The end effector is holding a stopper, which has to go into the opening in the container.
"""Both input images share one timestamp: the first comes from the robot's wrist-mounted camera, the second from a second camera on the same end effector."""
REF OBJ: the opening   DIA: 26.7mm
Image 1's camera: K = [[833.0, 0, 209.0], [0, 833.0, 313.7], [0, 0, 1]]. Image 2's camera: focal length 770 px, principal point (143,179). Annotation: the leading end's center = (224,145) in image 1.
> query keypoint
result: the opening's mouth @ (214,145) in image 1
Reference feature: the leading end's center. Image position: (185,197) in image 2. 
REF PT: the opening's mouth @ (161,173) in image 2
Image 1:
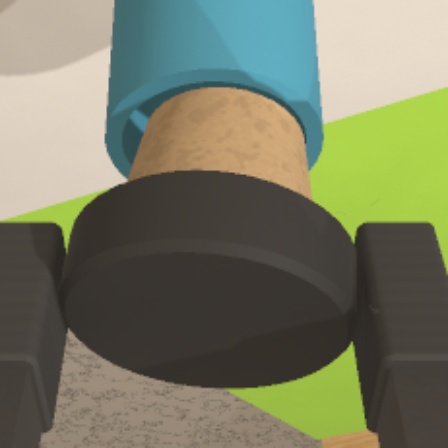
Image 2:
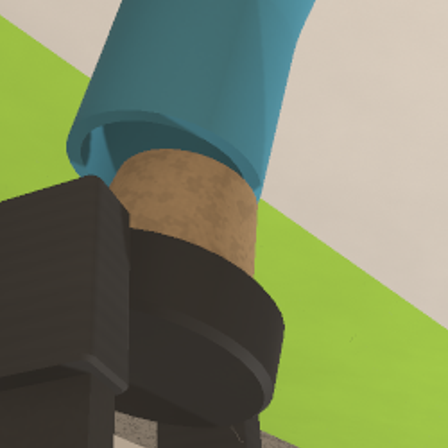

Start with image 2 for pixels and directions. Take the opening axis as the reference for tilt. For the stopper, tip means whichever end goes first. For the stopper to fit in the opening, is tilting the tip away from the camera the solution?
No
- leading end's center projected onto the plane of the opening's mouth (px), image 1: (224,124)
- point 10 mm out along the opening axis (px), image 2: (144,228)
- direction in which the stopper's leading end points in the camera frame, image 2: [0.27, -0.77, 0.58]
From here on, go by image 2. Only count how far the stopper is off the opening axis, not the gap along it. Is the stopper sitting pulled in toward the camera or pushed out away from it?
Pulled in toward the camera, 1.3 mm.
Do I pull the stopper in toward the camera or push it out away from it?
Push it out away from the camera, 1.3 mm.
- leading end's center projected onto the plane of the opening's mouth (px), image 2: (191,177)
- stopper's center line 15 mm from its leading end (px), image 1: (215,234)
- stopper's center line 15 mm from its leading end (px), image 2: (161,280)
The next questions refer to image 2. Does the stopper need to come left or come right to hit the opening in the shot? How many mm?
Left, 4.6 mm
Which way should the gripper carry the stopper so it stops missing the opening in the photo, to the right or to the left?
It should carry it to the left.
